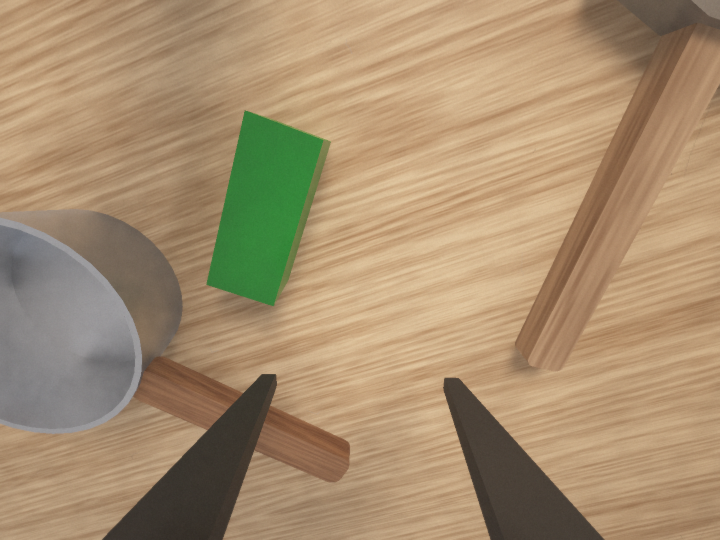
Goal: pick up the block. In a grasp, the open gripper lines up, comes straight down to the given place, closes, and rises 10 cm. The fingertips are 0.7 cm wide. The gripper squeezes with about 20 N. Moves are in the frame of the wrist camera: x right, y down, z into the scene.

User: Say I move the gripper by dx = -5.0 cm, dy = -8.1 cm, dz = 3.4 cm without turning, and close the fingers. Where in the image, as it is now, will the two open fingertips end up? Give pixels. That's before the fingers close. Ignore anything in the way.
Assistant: (198, 208) and (334, 210)

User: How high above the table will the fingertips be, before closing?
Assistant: 2.4 cm

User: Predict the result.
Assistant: It's held firmly, and lifts cleanly.
